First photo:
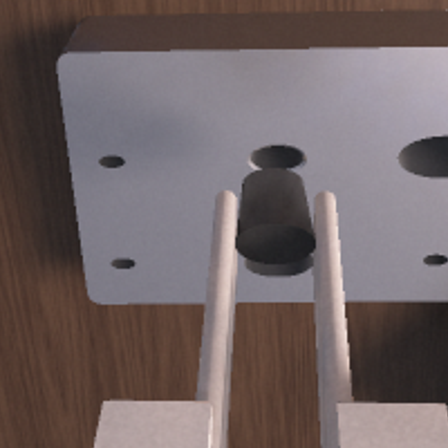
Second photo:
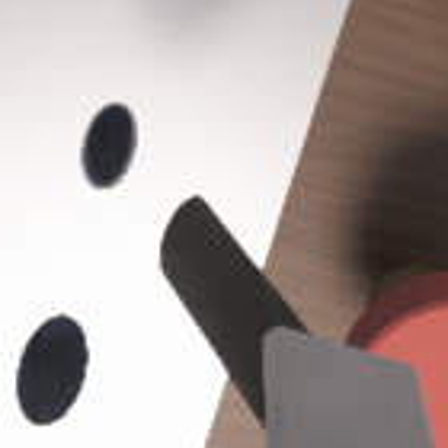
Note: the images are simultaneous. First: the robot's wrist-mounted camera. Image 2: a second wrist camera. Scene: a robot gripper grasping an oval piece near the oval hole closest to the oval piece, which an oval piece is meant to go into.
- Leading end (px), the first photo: (273, 183)
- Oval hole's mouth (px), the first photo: (277, 159)
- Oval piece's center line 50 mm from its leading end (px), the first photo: (275, 237)
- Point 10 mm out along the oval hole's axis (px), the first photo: (277, 177)
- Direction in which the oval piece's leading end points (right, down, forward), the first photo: [0.00, -0.18, 0.98]
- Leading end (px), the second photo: (184, 238)
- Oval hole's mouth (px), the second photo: (109, 147)
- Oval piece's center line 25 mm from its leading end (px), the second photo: (250, 330)
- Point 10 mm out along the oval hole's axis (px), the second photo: (108, 168)
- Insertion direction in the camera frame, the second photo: [-0.09, -0.48, 0.87]
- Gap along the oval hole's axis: 33 mm
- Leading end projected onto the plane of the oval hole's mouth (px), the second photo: (175, 158)
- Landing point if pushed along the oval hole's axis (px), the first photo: (273, 121)
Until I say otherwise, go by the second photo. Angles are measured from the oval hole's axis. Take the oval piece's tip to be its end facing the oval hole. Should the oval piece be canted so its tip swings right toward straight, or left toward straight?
Right
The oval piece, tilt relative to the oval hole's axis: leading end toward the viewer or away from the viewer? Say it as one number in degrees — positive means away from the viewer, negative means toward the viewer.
-6
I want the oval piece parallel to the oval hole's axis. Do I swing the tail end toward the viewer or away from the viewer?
Toward
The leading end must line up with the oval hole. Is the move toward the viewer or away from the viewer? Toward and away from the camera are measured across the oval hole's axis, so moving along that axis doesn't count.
Toward
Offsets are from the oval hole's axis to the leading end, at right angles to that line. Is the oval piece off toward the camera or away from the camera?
away from the camera
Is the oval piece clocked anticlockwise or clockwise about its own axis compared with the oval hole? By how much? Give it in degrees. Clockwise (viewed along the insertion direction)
Clockwise, 1°
